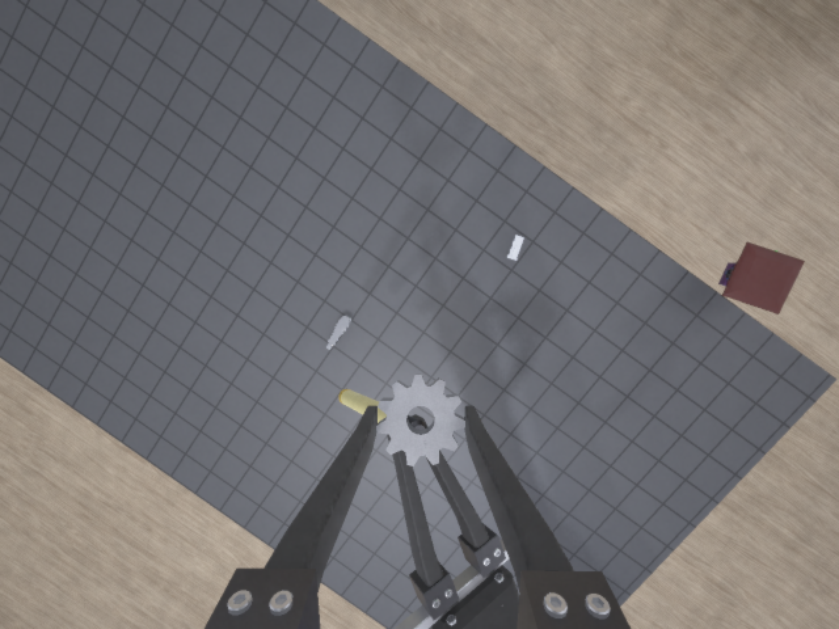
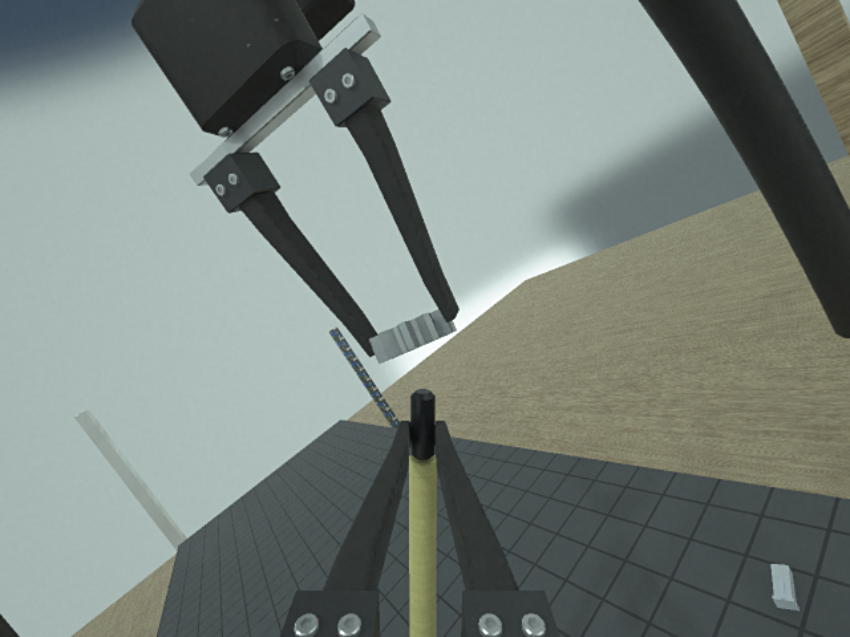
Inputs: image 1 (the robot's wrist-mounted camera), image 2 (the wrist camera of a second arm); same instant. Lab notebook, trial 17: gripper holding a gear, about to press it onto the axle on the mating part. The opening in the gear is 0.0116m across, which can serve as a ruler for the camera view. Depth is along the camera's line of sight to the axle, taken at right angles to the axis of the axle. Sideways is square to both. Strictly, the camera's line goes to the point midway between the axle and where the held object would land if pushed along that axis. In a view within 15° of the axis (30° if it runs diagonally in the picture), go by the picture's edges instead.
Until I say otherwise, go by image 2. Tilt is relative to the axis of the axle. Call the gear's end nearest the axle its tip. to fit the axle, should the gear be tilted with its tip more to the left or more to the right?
left

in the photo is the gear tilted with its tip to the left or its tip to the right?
right

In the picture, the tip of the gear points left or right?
right

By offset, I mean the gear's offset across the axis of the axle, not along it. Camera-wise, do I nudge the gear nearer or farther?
nearer

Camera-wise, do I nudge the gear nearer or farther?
nearer

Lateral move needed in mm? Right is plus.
1.9 mm

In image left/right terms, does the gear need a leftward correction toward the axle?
No

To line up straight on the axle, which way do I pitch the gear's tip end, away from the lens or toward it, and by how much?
Away from the lens, 13°

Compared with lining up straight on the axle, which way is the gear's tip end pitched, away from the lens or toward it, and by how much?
Toward the lens, 13°
